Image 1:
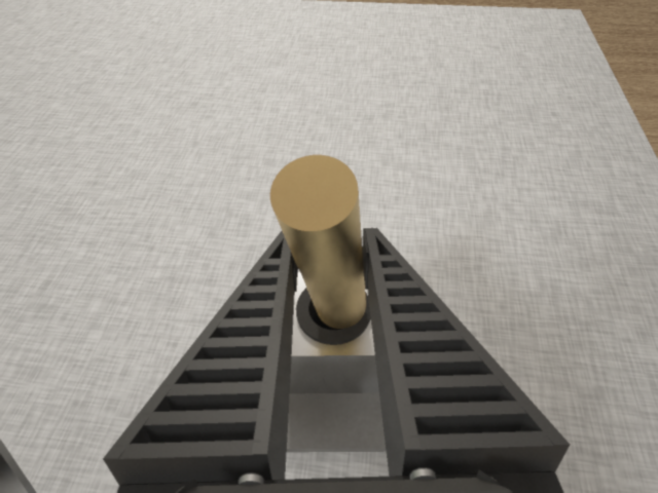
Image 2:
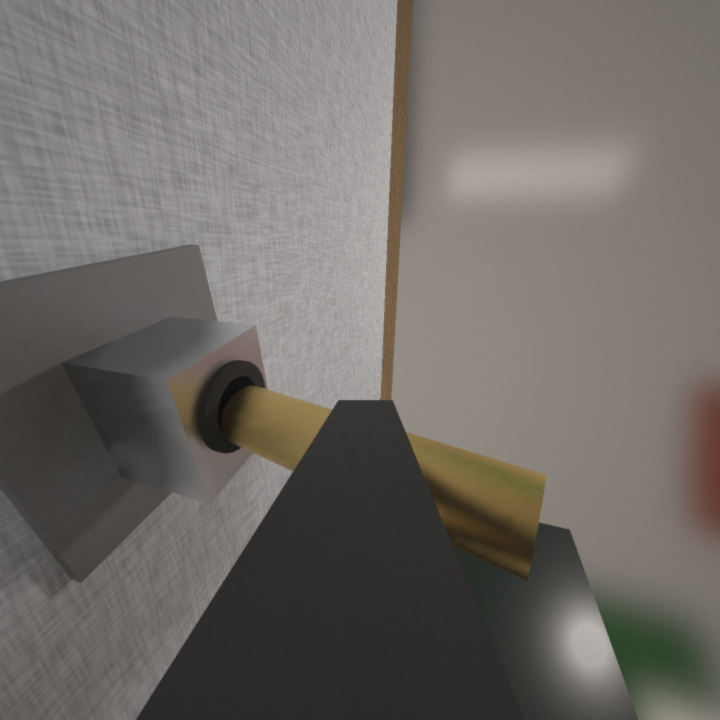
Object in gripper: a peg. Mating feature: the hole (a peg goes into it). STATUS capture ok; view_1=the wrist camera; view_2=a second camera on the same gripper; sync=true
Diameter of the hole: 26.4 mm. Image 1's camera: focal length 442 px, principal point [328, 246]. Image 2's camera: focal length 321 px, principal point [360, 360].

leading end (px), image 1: [340, 304]
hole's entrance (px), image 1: [333, 307]
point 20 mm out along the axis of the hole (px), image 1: [333, 286]
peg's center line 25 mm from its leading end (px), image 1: [337, 288]
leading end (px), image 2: [248, 415]
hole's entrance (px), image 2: [239, 406]
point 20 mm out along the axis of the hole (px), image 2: [280, 414]
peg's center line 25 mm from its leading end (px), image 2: [290, 431]
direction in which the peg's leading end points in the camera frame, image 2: [-0.84, -0.16, 0.52]
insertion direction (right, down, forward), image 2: [-0.95, -0.12, 0.28]
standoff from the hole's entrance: 3.6 mm
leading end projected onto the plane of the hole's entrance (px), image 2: [240, 413]
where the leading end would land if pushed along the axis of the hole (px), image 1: [340, 307]

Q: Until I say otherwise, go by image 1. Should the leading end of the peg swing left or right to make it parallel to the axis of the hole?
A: left

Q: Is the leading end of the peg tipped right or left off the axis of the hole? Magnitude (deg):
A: right, 4°

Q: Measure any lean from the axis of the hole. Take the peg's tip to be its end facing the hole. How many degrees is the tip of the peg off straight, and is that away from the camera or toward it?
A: 15°, away from the camera

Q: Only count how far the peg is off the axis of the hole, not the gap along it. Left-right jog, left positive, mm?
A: 3.8 mm

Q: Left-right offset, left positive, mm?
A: -3.8 mm
